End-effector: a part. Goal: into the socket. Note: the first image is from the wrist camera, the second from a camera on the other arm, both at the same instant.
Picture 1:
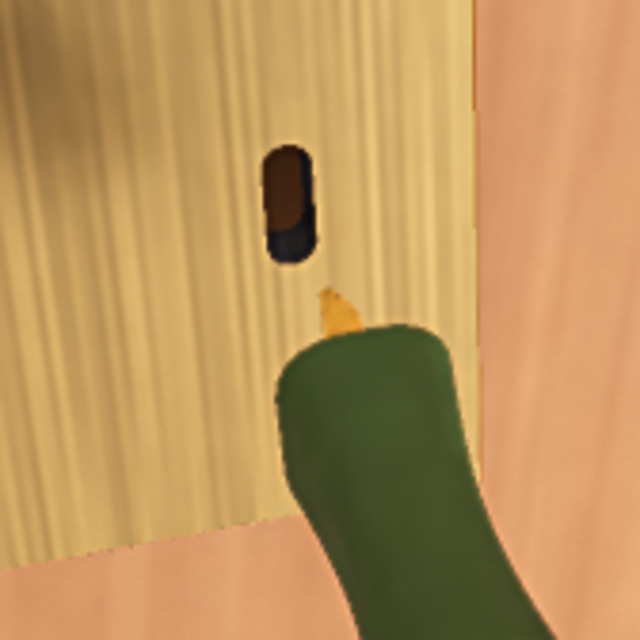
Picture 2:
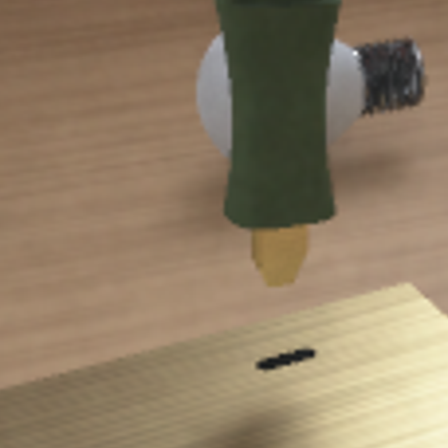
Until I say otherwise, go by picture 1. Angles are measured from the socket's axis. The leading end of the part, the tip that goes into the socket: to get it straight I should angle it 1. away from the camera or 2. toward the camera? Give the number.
1

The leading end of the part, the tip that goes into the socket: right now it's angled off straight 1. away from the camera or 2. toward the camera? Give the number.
2
